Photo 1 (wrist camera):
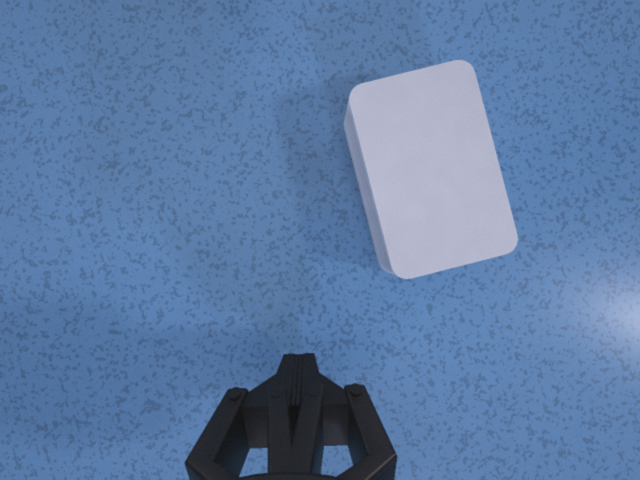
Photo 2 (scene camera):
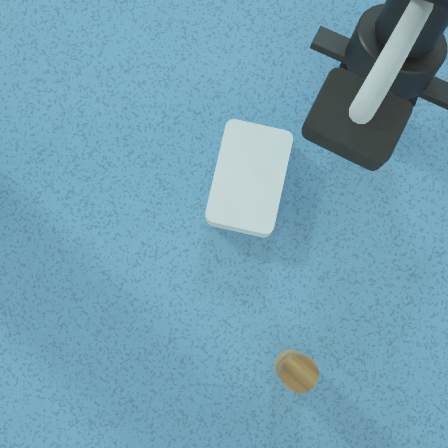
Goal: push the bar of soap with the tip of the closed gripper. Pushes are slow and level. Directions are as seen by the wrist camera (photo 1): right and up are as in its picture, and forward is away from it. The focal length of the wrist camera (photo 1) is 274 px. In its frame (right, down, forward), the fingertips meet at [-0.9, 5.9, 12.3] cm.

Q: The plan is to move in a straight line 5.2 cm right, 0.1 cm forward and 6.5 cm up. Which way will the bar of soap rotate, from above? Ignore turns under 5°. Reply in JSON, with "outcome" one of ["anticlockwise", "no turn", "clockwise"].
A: {"outcome": "anticlockwise"}

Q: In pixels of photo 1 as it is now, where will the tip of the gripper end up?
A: [415, 227]

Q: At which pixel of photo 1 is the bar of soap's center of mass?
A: [422, 176]

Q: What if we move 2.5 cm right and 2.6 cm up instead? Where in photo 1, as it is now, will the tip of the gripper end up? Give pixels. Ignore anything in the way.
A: [355, 314]
